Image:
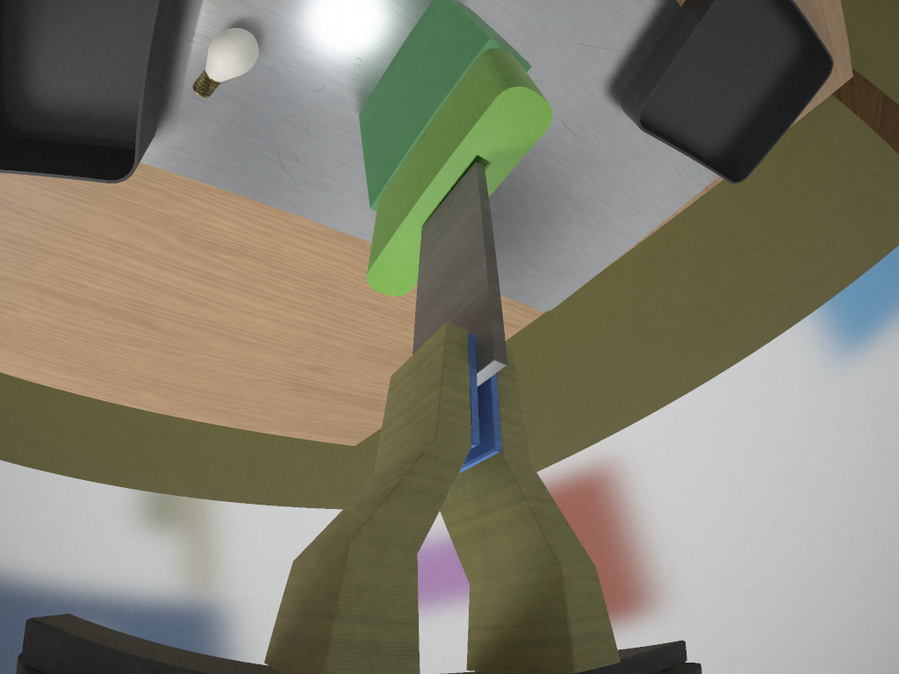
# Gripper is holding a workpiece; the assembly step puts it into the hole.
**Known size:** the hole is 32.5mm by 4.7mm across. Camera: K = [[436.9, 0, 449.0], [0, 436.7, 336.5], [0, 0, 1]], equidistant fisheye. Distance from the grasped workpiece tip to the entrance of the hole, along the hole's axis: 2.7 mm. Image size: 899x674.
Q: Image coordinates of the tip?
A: (451, 198)
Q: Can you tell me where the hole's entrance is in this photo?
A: (454, 195)
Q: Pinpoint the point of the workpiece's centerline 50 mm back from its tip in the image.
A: (452, 311)
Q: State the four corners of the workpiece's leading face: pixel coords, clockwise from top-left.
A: (476, 161), (484, 166), (429, 231), (421, 227)
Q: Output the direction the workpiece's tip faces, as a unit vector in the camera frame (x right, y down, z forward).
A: [0.00, -0.77, 0.63]
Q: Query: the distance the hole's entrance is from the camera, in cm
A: 14.7 cm
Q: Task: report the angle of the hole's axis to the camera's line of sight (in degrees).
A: 32 deg
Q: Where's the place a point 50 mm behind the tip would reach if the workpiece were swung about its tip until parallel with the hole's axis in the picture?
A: (460, 309)
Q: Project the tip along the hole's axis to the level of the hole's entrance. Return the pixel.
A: (451, 193)
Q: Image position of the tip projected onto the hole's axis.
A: (455, 199)
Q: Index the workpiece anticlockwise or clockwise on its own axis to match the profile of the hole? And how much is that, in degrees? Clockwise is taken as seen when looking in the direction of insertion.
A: anticlockwise, 1 deg
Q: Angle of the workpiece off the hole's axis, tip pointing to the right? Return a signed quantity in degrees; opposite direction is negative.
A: +2
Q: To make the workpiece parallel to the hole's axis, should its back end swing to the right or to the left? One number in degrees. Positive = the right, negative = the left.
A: +2
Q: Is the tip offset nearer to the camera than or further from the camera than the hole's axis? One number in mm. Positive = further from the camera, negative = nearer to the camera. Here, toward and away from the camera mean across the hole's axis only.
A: -0.8
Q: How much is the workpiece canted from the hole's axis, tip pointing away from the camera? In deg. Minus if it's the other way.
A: -1
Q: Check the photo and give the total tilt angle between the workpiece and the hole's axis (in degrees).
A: 2 deg
